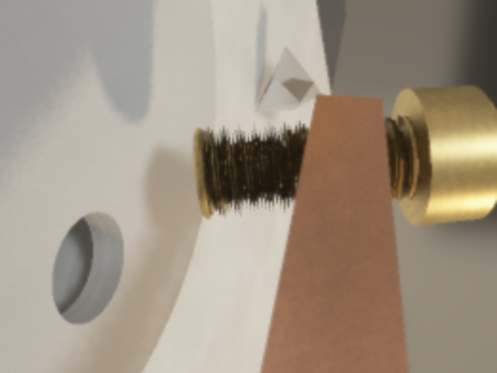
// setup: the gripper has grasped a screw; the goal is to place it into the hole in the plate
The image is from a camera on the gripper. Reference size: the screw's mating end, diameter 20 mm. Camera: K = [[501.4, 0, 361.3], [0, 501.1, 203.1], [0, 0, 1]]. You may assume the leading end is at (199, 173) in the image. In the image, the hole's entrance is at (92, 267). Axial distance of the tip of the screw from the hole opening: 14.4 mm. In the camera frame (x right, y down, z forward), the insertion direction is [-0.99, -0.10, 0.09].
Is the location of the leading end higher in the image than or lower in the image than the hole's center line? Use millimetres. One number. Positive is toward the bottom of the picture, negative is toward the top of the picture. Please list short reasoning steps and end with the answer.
Leading end at (199, 173), hole at (92, 267)
Gap along the axis ≈ 14.4 mm
Pushed straight in, it lands at (135, 167)
Its miss has a component of 103.9 px toward the top of the picture
Scale that way ≈ 4.97 px/mm
Offset = 103.9 / 4.97 = 20.9 mm
Answer: -20.9
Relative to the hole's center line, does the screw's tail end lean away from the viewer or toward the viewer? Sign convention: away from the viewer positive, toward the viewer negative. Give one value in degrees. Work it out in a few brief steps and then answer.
If it were straight, the screw would be seen about 67° from end-on
It's seen about 84° from end-on
Its tail end leans 84 - 67 = 17° away from the viewer, so its leading end points toward the viewer
Answer: 17
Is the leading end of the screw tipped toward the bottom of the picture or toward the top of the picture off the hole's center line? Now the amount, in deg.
Down, 12 deg
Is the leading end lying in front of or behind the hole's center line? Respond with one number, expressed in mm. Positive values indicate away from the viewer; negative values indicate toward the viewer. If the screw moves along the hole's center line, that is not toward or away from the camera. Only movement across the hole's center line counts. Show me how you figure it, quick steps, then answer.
Leading end at (199, 173), hole at (92, 267)
Gap along the axis ≈ 14.4 mm
Pushed straight in, it lands at (135, 167)
Its miss has a component of 28.1 px away from the viewer
Scale that way ≈ 2.85 px/mm
Offset = 28.1 / 2.85 = 9.9 mm
Answer: 9.9
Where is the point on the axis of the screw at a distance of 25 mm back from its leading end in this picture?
(317, 164)
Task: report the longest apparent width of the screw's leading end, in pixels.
86 px
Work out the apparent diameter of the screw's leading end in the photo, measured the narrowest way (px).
10 px
